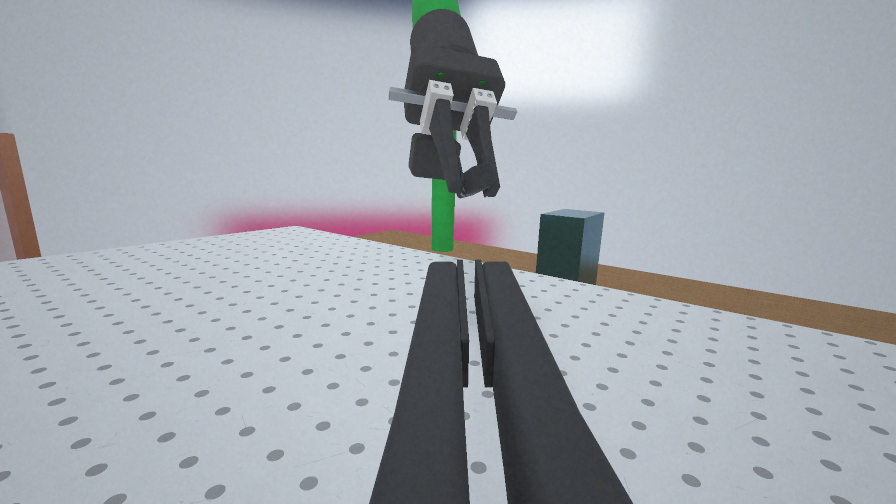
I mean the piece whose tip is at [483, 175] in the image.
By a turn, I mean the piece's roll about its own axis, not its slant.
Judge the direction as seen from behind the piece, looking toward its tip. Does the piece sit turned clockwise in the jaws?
Yes
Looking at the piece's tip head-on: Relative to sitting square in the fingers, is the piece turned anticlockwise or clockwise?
Anticlockwise
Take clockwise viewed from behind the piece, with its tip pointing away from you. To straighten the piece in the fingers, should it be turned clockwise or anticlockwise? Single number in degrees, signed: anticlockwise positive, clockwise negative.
20
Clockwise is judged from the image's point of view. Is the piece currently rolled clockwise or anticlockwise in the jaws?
Anticlockwise
